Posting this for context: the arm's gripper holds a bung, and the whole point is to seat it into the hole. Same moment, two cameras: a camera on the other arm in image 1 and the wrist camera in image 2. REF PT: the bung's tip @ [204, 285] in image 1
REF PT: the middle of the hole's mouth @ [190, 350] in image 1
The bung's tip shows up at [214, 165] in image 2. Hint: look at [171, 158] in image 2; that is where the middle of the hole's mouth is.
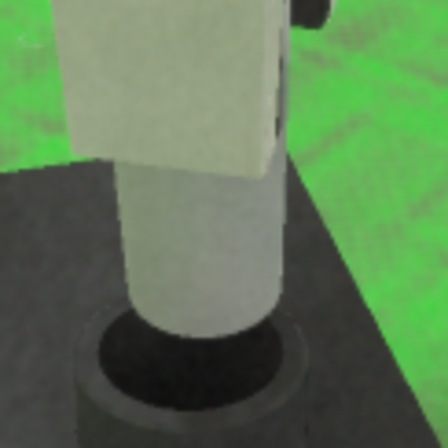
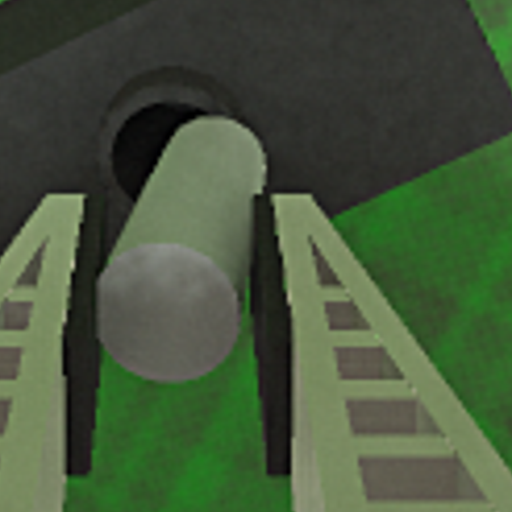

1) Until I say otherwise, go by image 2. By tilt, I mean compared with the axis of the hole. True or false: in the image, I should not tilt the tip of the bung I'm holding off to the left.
False
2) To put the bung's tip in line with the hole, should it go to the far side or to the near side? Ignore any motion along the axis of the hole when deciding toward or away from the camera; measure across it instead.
far side
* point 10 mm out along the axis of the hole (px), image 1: [188, 235]
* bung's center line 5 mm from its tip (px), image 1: [202, 231]
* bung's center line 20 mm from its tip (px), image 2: [190, 237]
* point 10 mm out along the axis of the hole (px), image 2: [165, 192]
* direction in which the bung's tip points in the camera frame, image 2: [0.14, -0.18, 0.97]
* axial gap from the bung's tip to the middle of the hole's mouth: 2 mm
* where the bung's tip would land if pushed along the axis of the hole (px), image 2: [215, 158]
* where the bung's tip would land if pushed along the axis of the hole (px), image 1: [205, 309]
